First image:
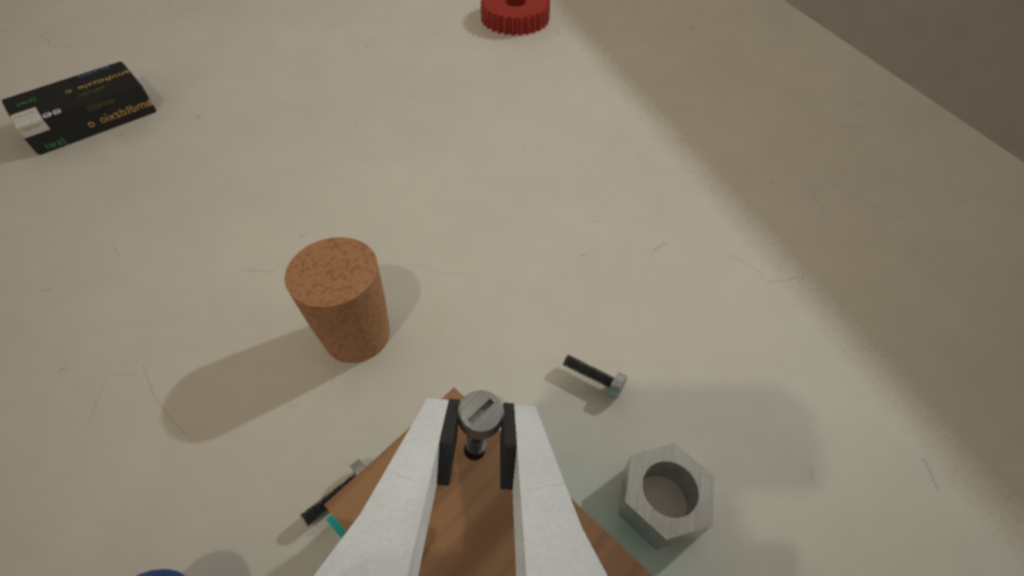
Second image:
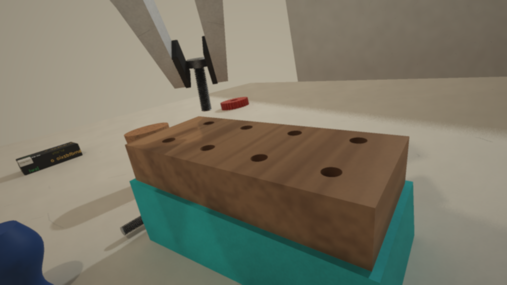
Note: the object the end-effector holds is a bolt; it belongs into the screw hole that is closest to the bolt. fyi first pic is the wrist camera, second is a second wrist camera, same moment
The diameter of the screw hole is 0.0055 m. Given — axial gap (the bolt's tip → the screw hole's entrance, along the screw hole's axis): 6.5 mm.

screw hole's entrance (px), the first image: (474, 449)
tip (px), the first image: (476, 444)
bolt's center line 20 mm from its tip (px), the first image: (480, 416)
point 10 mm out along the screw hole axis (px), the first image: (475, 436)
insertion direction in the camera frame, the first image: [-0.09, 0.56, 0.83]
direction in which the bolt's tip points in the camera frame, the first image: [-0.10, 0.54, 0.83]
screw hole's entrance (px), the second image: (208, 123)
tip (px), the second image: (206, 110)
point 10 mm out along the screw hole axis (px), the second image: (204, 102)
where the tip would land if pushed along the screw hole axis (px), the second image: (209, 123)
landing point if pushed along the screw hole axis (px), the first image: (475, 452)
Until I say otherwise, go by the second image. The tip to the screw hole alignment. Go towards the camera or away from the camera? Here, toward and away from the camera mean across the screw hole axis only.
away
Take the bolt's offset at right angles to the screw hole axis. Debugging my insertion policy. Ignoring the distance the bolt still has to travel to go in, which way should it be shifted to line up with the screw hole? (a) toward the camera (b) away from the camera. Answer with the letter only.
b
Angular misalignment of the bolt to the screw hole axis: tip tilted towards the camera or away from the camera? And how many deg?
away, 1 degree
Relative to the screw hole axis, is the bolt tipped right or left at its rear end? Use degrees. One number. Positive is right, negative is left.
1
